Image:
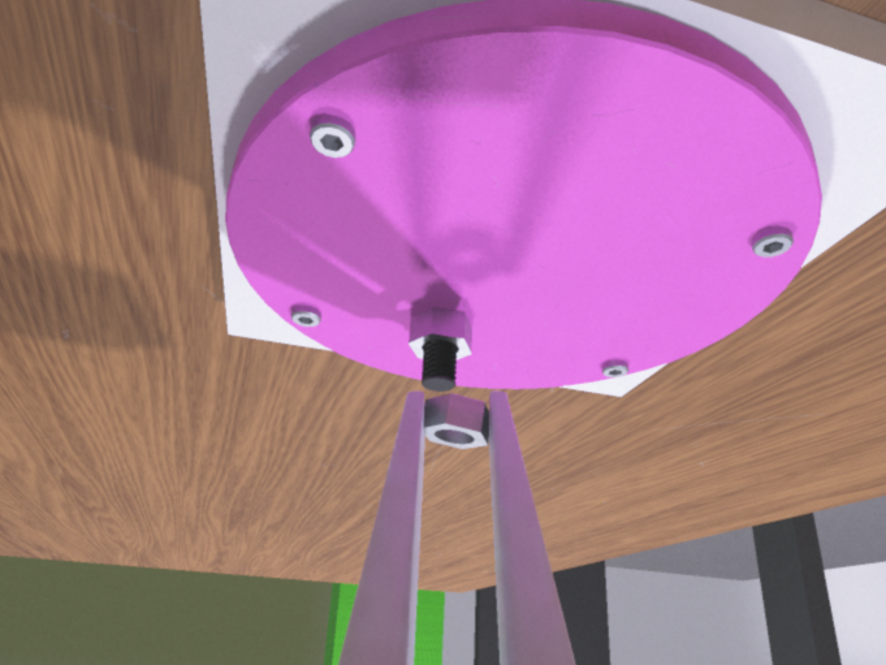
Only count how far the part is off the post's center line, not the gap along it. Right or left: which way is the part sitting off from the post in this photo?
right
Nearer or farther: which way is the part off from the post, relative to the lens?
Nearer
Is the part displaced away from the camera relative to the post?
No
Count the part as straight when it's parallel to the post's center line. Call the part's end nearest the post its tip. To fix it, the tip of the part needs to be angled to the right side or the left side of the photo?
It needs to be angled to the left side.
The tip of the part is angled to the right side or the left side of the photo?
It is angled to the right side.
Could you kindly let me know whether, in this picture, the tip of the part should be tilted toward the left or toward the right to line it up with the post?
The tip should be tilted toward the left.
